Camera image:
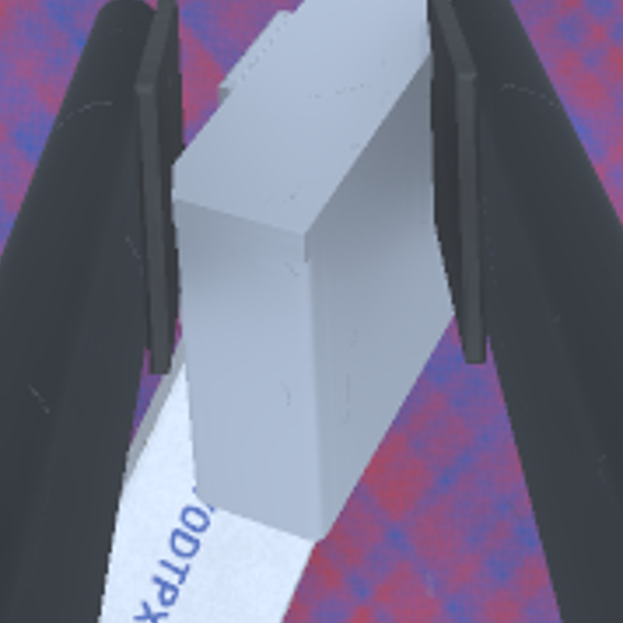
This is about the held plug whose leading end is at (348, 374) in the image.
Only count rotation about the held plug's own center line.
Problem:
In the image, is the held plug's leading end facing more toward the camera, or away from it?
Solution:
Away
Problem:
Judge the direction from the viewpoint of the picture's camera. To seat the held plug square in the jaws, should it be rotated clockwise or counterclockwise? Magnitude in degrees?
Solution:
Counterclockwise, 26 degrees
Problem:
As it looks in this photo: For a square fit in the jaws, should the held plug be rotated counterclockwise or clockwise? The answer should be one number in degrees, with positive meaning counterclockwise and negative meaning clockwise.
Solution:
+26
